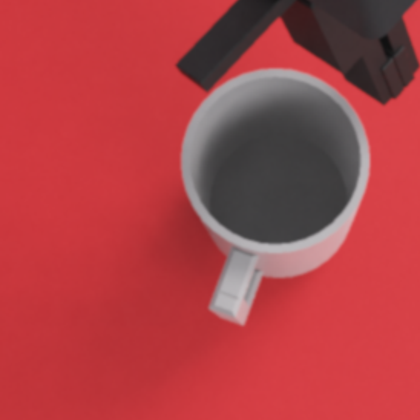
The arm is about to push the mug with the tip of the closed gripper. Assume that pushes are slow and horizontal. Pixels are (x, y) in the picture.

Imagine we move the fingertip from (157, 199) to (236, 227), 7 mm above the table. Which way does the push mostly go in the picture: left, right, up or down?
right

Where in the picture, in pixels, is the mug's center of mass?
(273, 198)

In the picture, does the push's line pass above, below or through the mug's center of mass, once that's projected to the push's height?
Below it

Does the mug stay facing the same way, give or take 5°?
No.
